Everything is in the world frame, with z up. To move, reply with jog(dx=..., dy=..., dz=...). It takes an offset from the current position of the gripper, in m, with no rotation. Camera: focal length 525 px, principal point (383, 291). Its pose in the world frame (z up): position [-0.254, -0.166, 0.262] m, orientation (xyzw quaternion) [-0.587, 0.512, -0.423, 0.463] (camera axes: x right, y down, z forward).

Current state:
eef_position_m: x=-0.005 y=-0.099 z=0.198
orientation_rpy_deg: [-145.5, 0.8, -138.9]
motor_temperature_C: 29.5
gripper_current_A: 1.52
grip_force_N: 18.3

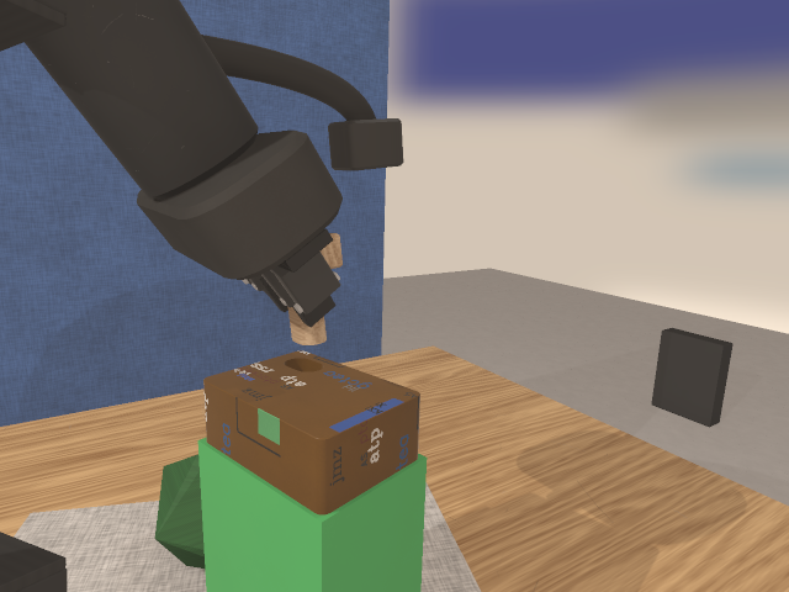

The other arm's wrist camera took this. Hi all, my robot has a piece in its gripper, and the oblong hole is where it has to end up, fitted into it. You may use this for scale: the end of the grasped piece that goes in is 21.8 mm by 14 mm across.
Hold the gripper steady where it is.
jog(dx=0.000, dy=0.000, dz=0.000)
